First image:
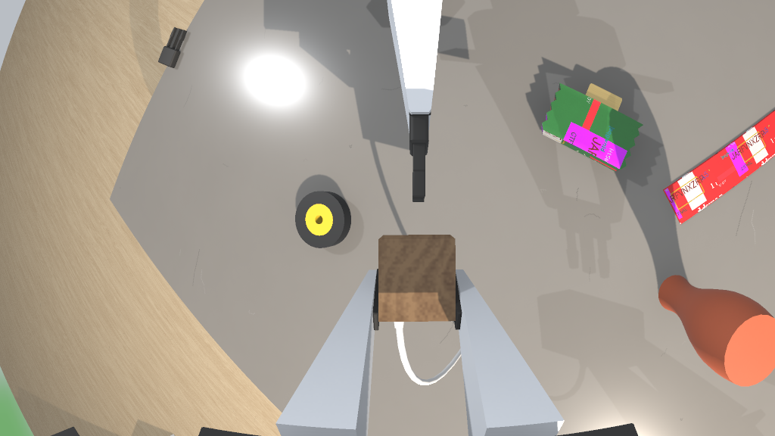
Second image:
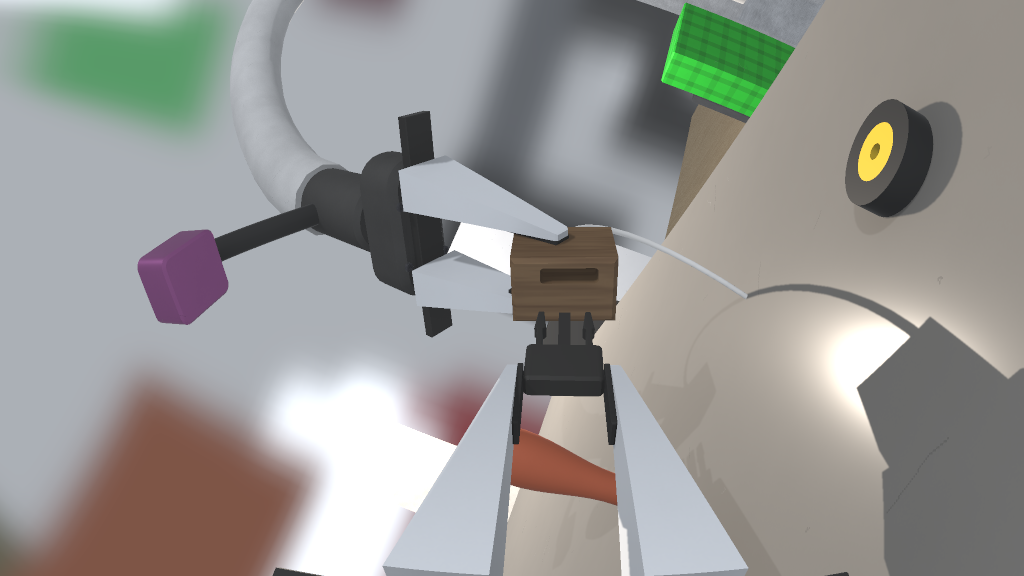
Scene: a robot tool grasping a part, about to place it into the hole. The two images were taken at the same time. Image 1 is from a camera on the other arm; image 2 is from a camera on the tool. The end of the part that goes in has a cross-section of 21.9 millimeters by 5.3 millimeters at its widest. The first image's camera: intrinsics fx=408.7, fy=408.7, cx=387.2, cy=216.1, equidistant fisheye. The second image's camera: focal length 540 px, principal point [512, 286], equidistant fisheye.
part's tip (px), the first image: [418, 199]
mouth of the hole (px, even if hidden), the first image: [398, 238]
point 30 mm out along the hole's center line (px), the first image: [398, 171]
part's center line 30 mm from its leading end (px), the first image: [418, 133]
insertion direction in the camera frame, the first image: [0.00, 0.99, -0.12]
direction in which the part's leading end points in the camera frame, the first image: [-0.02, 1.00, -0.10]
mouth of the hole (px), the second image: [569, 276]
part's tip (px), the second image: [564, 317]
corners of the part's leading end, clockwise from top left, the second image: [538, 311], [590, 312], [590, 324], [538, 323]
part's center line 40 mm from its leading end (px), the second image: [563, 386]
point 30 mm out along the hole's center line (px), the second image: [571, 315]
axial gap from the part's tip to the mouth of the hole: 0.0172 m
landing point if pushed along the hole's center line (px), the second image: [563, 295]
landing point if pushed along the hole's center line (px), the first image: [418, 238]
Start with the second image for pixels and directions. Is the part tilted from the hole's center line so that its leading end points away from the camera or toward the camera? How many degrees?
toward, 1°
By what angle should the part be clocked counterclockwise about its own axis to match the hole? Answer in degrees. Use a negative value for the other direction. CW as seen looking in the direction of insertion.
1
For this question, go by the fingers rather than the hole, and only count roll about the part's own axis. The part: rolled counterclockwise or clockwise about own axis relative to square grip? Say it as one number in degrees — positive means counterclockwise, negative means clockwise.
0
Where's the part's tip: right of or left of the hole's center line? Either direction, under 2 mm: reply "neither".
left
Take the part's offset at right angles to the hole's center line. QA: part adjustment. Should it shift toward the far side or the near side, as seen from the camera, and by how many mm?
Near side, 8.7 mm
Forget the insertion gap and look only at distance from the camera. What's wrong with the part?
Too far from the camera.
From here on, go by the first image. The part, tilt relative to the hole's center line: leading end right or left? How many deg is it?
left, 1°
